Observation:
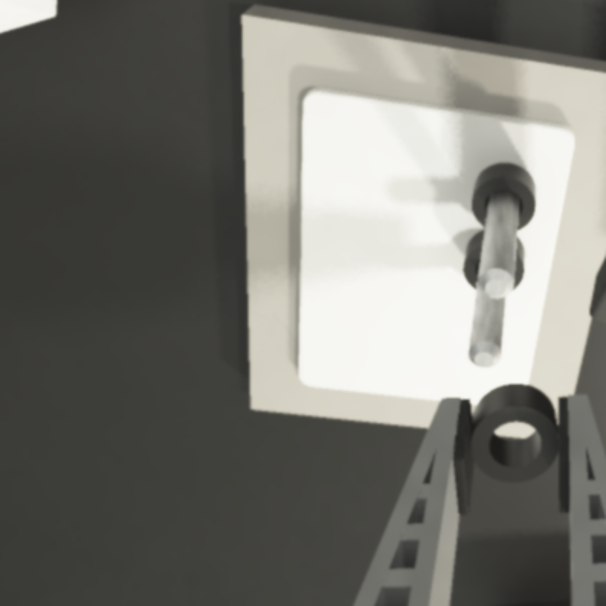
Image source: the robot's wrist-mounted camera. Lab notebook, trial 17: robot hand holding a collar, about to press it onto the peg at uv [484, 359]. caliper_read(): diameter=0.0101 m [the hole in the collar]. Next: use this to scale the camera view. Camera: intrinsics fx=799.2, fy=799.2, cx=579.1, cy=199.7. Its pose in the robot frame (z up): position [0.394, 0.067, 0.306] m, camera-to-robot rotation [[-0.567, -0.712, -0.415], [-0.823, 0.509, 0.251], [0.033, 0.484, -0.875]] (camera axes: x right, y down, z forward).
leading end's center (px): (514, 419)
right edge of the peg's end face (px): (493, 360)
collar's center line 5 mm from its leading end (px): (514, 433)
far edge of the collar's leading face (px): (511, 455)
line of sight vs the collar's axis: 33 deg
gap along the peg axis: 25.6 mm
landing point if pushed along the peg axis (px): (518, 338)

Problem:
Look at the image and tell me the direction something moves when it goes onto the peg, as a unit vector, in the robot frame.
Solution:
[0.00, 0.00, -1.00]

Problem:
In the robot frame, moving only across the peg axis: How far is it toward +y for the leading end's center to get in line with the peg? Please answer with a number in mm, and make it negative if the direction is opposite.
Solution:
+10.2

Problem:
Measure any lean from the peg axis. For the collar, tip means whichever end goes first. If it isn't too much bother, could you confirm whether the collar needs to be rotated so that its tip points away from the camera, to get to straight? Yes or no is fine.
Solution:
No

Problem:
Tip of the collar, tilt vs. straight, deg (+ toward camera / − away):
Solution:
-12°

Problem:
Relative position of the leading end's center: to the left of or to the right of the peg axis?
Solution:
right

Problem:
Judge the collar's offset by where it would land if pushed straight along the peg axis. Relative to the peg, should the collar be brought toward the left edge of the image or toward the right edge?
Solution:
It should be brought toward the left edge.

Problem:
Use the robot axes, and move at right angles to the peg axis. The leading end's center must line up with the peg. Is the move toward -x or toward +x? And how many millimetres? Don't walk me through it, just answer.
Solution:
0.2 mm -x

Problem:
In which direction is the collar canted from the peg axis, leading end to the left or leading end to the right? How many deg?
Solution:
2 deg left

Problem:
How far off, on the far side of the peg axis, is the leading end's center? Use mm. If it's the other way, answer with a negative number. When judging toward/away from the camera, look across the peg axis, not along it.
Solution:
-6.9
